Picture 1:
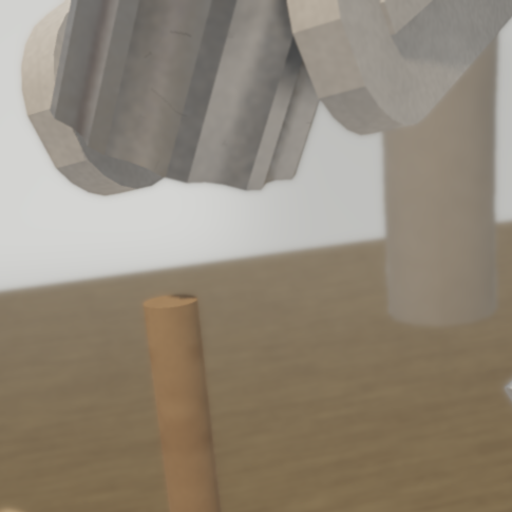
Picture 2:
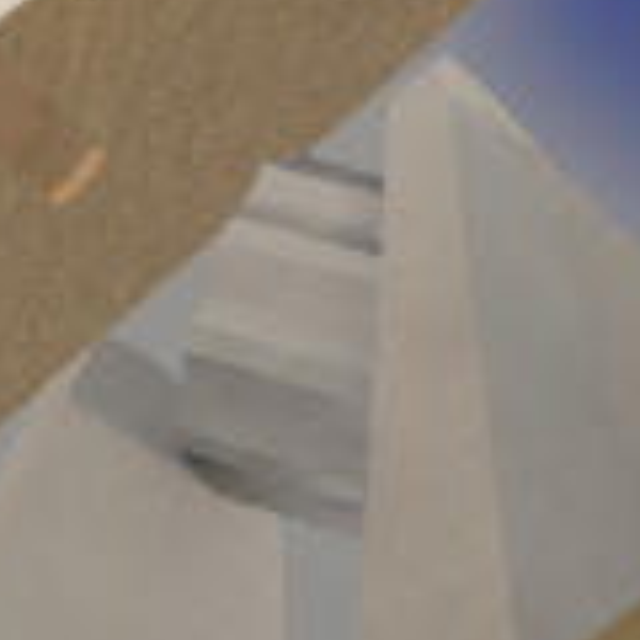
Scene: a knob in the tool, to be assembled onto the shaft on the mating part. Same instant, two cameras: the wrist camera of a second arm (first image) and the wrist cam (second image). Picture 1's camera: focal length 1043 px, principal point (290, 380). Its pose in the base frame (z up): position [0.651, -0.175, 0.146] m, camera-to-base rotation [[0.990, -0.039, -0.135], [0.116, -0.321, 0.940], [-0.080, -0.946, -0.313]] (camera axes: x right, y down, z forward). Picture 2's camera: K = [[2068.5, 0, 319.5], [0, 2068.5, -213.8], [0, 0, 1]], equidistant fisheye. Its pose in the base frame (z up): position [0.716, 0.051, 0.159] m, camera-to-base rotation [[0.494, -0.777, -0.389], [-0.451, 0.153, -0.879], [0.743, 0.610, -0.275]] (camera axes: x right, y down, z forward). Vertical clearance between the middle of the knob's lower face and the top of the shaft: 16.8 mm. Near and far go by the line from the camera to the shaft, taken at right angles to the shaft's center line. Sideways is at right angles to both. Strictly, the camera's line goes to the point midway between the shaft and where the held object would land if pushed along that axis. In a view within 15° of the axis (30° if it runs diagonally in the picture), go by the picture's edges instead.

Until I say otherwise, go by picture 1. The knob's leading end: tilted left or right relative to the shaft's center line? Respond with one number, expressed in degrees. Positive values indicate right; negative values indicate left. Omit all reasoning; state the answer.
-20

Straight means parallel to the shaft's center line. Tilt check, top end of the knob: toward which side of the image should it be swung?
Left

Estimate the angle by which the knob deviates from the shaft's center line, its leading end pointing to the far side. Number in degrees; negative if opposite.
+16

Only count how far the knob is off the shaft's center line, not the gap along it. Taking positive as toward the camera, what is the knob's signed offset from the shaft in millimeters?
-1.8 mm
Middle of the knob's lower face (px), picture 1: (176, 133)
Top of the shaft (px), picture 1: (170, 300)
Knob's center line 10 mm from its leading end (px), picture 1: (201, 36)
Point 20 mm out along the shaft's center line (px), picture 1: (146, 104)
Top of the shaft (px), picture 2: (77, 176)
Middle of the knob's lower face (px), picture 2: (238, 317)
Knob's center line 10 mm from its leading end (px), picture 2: (369, 356)
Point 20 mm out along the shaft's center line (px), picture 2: (272, 352)
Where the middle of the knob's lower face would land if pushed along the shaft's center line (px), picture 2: (72, 166)
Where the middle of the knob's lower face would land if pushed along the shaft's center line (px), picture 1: (194, 294)
